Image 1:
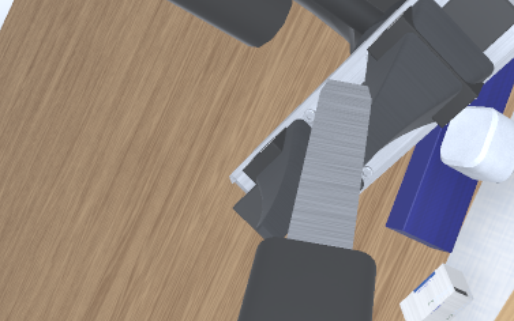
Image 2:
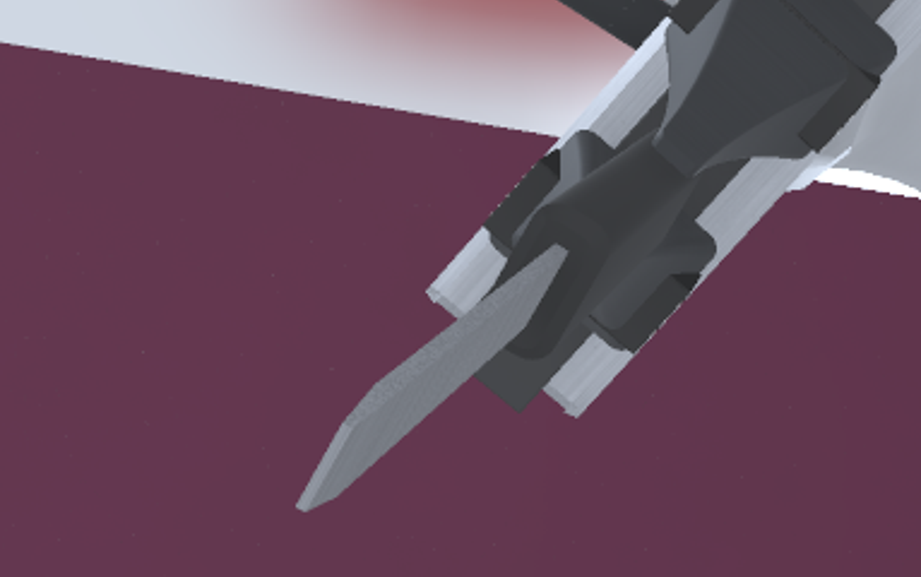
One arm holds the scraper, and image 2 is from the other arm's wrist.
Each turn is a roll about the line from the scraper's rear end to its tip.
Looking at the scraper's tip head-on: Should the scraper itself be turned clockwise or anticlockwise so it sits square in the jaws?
Clockwise

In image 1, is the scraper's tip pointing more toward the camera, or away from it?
Away

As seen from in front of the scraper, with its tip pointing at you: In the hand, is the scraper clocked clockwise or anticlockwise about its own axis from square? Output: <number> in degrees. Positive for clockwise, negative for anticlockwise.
-10
